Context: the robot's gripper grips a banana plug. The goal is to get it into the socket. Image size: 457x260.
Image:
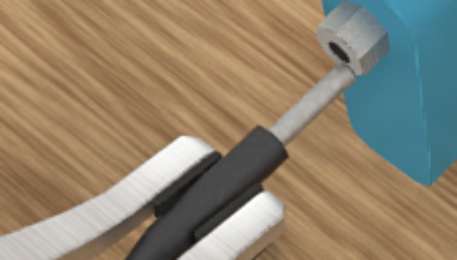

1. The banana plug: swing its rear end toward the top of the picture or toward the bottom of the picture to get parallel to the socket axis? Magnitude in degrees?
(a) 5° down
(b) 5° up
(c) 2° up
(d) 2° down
d
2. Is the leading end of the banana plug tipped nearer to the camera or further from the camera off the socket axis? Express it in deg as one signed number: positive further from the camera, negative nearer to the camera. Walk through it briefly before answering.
If it were straight, the banana plug would be seen about 71° from end-on
It's seen about 71° from end-on
Its rear end leans 71 - 71 = 0°
Answer: 0
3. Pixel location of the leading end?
(348, 69)
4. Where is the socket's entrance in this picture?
(339, 52)
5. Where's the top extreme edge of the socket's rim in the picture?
(329, 41)
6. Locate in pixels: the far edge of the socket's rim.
(336, 55)
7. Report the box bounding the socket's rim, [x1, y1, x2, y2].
[328, 41, 350, 63]
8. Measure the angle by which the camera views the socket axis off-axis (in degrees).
71°
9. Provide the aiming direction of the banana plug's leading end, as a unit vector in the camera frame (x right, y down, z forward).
[0.65, -0.70, 0.30]
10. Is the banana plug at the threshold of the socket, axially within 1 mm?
yes
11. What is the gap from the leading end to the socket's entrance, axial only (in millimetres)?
0.2 mm
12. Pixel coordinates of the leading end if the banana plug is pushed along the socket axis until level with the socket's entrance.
(349, 69)
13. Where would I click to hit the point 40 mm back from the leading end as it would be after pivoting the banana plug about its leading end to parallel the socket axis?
(179, 240)
